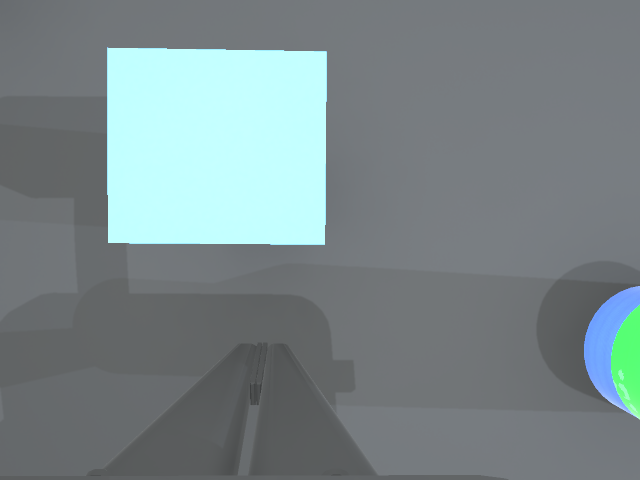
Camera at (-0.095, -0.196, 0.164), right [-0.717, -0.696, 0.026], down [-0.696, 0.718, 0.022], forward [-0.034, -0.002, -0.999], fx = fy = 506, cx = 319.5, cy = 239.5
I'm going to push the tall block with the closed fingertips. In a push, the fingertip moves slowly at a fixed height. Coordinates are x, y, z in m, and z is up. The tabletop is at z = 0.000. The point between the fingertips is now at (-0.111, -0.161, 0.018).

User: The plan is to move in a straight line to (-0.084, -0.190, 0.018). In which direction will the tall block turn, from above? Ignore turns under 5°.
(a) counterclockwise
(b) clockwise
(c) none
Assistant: c

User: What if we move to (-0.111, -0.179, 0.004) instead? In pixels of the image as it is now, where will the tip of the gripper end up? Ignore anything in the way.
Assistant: (304, 302)

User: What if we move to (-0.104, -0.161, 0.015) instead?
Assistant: (245, 332)

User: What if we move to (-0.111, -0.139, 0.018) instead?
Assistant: (208, 408)
